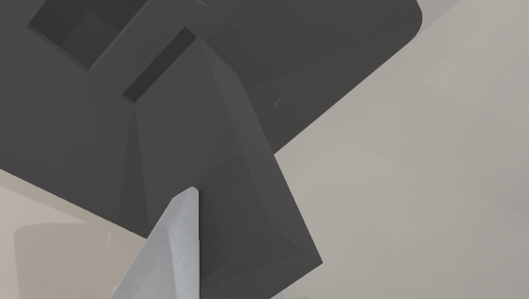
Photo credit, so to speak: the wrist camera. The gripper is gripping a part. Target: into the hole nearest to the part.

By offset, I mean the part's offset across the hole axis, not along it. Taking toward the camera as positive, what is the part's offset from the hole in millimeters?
2.1 mm
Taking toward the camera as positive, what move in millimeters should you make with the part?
-2.1 mm
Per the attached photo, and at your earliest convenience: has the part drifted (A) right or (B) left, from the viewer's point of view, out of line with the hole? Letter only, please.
A
